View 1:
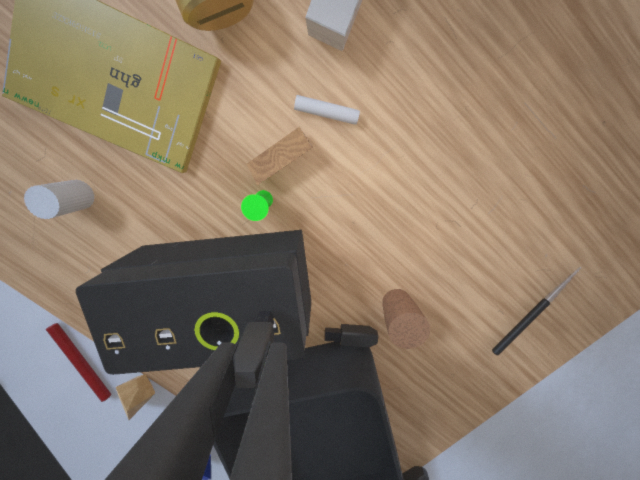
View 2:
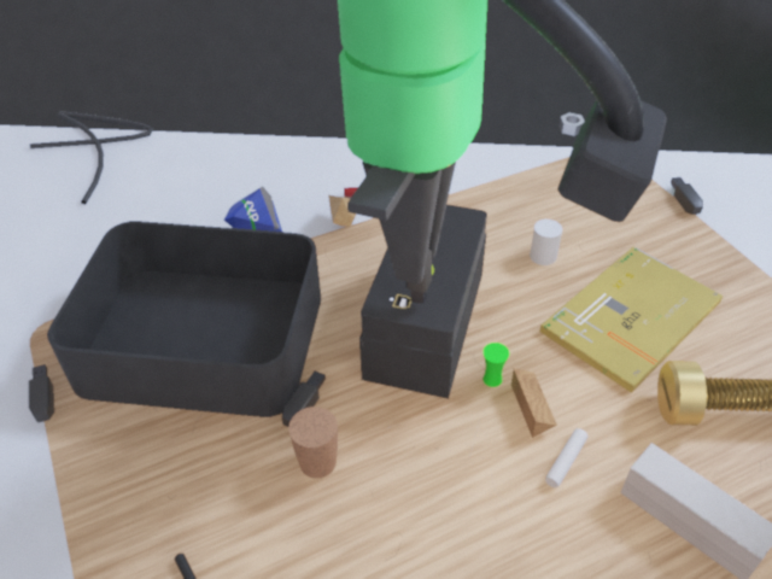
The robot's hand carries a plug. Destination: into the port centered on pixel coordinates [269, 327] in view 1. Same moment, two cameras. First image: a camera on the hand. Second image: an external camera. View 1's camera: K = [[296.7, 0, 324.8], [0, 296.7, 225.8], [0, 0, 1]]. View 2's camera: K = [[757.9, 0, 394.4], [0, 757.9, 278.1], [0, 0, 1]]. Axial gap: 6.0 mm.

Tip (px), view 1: [265, 317]
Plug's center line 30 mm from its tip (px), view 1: [251, 360]
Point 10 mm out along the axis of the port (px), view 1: [265, 339]
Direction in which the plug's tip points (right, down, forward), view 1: [0.00, -0.30, 0.95]
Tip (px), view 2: [419, 298]
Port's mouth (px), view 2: [402, 301]
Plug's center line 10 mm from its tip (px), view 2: [418, 286]
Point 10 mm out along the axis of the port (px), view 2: [402, 289]
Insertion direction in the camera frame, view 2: [0.00, 0.71, 0.70]
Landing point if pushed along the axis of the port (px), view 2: [418, 305]
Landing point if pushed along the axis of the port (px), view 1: [267, 310]

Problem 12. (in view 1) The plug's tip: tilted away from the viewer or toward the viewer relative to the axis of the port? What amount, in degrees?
Toward, 1 deg

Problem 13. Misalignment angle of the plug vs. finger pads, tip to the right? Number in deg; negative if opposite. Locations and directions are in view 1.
0

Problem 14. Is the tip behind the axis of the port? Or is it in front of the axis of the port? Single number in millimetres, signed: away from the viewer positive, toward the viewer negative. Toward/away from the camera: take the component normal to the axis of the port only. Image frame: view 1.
-9.4
